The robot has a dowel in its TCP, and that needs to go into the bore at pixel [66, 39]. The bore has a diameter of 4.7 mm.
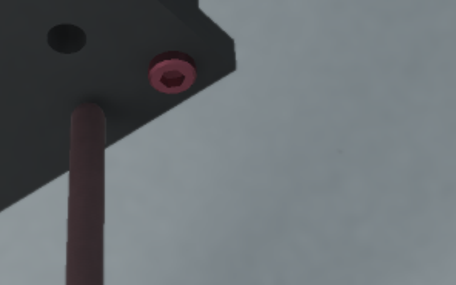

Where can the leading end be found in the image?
[88, 107]
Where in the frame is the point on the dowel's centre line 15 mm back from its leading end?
[86, 204]
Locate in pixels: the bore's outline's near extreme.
[66, 23]
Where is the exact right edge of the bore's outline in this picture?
[86, 39]
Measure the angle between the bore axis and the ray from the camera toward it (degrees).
44.1
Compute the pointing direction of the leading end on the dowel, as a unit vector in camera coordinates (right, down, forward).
[0.02, -0.87, 0.50]
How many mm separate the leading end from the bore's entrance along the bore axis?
0 mm
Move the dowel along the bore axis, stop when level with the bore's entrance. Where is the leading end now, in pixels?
[88, 106]
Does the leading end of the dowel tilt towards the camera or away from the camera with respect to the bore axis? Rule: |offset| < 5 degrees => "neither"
neither
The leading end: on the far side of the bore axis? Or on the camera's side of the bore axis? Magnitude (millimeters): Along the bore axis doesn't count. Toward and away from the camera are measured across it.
11 mm to the far side
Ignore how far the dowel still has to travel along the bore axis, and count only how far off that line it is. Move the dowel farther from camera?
No
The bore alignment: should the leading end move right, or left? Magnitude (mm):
3 mm left
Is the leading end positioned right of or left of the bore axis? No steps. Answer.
Right
